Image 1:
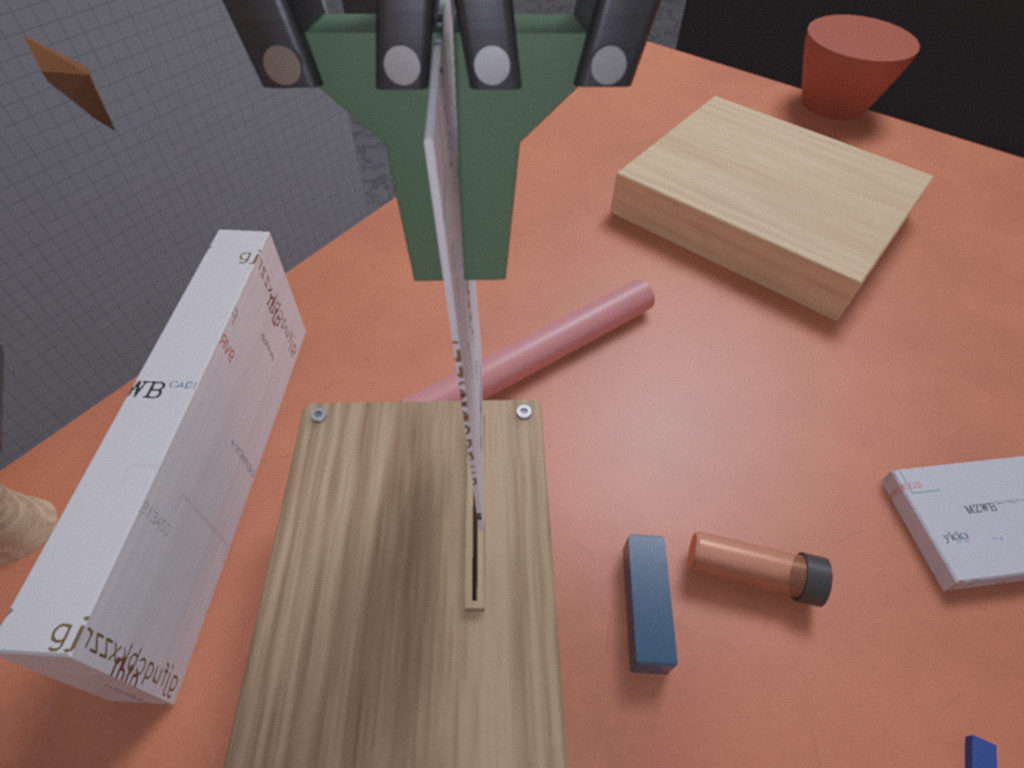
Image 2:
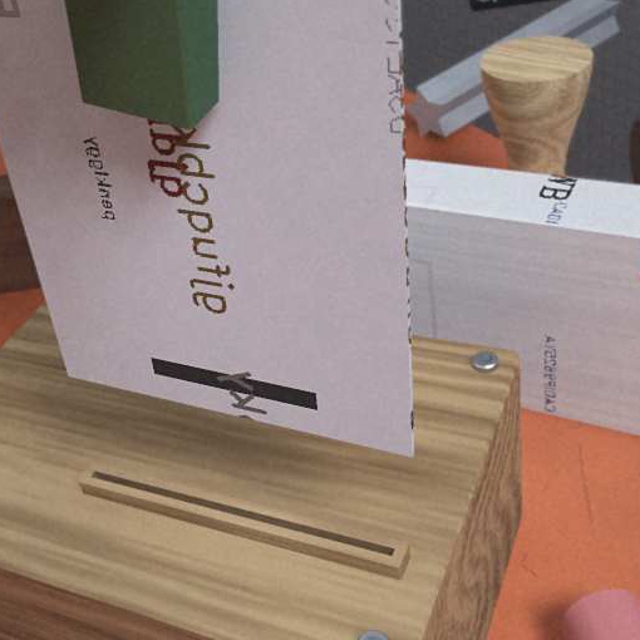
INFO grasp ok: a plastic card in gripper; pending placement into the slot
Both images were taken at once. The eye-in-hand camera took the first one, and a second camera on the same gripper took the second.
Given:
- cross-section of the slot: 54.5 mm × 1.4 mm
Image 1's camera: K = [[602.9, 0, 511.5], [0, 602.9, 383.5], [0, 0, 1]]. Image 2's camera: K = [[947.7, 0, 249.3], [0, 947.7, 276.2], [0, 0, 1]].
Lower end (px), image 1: (480, 427)
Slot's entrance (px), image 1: (475, 497)
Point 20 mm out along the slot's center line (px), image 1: (473, 458)
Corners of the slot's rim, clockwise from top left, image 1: (473, 416), (478, 415), (477, 596), (471, 597)
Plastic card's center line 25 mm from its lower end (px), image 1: (472, 355)
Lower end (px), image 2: (227, 412)
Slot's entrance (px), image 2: (231, 510)
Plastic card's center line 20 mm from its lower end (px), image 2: (207, 298)
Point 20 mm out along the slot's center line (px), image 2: (205, 420)
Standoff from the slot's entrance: 25 mm
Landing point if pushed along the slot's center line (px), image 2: (257, 527)
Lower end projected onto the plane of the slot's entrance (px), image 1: (482, 478)
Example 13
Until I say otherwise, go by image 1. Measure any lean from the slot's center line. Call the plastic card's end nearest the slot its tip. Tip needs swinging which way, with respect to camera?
Away from the camera.
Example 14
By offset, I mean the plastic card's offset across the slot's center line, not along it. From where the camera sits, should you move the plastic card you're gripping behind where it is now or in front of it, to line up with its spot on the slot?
In front
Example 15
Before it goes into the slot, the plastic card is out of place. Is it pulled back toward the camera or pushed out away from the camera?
Pushed out
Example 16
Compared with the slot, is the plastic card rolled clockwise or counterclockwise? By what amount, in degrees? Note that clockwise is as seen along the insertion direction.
Counterclockwise, 1°
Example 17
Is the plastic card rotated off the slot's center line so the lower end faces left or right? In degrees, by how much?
Right, 2°
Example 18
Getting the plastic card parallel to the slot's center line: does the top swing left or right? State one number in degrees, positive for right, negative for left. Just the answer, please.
2
